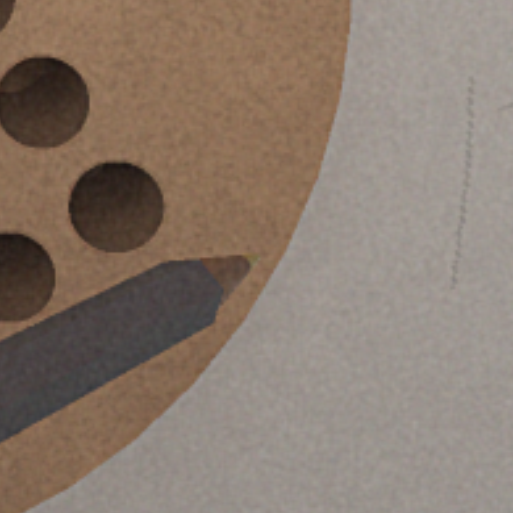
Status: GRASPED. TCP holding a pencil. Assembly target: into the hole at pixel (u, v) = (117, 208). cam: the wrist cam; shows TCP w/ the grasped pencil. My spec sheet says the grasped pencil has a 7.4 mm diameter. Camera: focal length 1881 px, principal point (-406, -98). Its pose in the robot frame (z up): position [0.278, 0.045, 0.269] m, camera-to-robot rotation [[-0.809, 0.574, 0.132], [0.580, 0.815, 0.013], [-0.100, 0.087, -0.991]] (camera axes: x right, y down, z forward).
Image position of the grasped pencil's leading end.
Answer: (256, 257)

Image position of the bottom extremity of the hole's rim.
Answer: (115, 254)

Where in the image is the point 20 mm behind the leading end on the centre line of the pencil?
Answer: (171, 301)

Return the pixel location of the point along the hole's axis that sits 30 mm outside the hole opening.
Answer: (167, 279)

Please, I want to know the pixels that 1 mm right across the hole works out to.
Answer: 8.5

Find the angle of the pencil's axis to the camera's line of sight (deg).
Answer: 27

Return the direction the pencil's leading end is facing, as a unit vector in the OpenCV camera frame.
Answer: [0.67, -0.07, 0.74]

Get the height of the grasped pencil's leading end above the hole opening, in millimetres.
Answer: 29.7

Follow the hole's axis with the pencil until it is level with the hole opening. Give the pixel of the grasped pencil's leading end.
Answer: (195, 189)

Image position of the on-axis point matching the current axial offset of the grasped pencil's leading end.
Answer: (166, 278)

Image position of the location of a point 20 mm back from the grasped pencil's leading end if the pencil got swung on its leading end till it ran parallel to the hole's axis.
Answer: (309, 315)

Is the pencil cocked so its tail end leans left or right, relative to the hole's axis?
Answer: Left

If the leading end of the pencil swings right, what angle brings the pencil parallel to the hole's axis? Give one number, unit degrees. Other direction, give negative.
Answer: -36

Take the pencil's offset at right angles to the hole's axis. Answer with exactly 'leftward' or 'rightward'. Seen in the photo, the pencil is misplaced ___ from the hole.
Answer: rightward

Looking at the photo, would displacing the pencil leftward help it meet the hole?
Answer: Yes

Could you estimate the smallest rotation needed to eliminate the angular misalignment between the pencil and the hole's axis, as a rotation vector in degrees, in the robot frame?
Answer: [-21, -30, 0]

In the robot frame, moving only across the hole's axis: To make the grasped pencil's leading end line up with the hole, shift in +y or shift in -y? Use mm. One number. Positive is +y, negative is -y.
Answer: -3.2

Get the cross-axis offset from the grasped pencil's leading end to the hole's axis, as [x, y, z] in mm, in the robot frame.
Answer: [8.9, -3.2, 0.0]

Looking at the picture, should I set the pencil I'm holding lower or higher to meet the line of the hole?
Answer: lower

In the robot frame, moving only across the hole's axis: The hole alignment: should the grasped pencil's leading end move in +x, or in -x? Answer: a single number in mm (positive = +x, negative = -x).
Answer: 8.9
